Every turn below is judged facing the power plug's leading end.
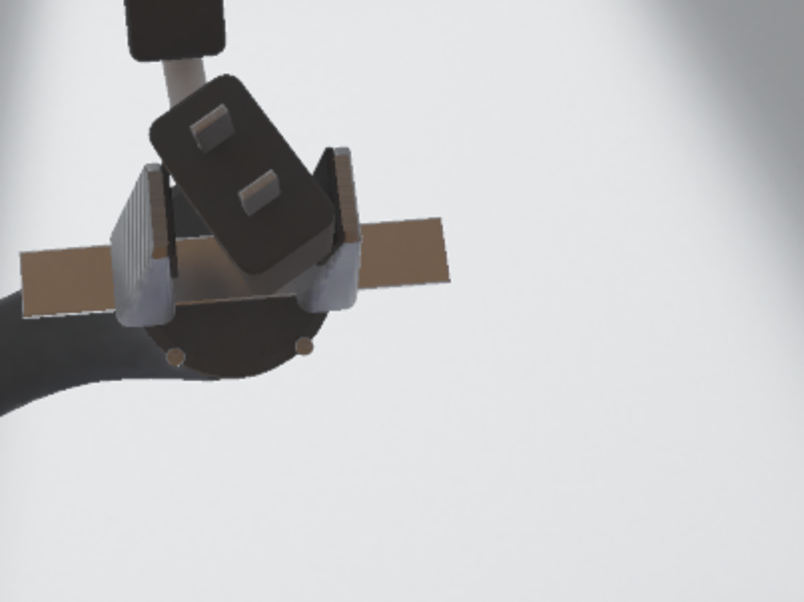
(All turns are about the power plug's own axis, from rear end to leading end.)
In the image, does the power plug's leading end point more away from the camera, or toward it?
toward
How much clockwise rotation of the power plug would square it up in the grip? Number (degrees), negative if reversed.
29.8
